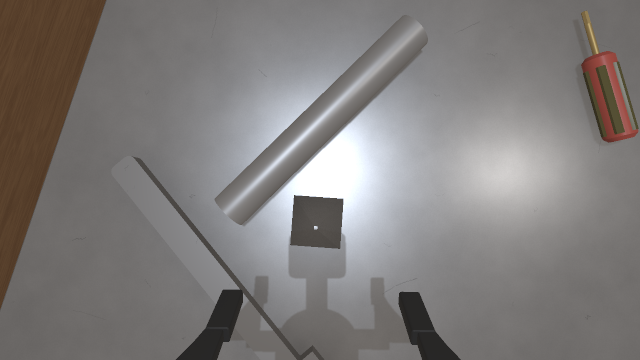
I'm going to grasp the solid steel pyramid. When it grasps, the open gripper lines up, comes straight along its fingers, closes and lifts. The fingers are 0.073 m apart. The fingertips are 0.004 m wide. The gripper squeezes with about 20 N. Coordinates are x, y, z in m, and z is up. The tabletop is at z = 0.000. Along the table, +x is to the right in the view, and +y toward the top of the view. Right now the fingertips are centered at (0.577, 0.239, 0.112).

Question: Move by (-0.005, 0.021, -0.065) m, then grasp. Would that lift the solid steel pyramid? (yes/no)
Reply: no

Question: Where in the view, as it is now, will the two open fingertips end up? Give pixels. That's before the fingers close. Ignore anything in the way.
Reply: (257, 237) and (370, 238)

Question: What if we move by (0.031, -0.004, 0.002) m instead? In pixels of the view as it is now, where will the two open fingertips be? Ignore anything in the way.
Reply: (307, 306) and (465, 308)

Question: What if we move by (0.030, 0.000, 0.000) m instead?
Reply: (307, 295) and (462, 297)

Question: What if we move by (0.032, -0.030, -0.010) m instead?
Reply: (312, 352) and (460, 354)

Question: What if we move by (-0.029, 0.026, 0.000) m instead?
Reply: (183, 240) and (336, 242)

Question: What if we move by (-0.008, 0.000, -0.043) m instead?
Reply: (244, 277) and (370, 279)

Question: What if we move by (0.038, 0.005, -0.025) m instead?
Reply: (323, 274) and (459, 276)

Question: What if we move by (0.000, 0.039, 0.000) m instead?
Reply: (244, 212) and (397, 214)

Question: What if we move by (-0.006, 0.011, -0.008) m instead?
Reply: (233, 270) and (382, 272)
